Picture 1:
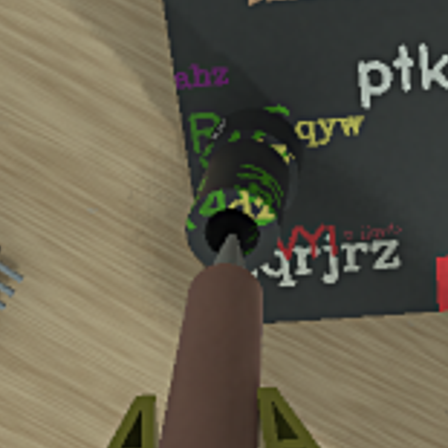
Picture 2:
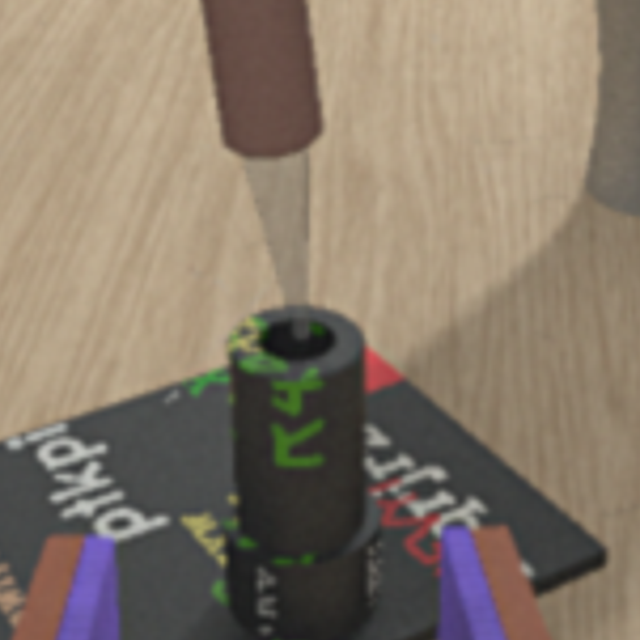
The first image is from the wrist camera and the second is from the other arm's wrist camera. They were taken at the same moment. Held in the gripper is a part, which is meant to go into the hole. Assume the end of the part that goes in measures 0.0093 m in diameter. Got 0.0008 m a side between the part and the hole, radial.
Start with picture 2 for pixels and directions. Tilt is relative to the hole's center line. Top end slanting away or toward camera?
away

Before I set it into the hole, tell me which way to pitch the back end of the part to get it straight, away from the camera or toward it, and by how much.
Toward the camera by 3°

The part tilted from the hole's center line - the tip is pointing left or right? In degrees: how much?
6 degrees right

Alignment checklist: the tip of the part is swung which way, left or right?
right
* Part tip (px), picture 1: (232, 238)
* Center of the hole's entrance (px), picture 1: (231, 233)
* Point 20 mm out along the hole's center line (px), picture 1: (218, 279)
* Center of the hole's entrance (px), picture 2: (296, 339)
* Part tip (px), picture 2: (301, 336)
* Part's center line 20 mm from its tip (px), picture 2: (282, 202)
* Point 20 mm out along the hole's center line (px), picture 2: (292, 207)
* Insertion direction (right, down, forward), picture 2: [0.04, 0.87, 0.49]
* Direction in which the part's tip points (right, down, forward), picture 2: [0.14, 0.89, 0.44]
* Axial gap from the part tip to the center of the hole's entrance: 0.3 mm
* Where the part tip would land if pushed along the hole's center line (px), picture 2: (301, 337)
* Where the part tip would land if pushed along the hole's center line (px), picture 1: (232, 237)

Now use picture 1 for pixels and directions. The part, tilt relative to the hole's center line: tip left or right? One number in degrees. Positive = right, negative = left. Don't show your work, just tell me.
-3

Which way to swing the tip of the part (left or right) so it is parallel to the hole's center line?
Right
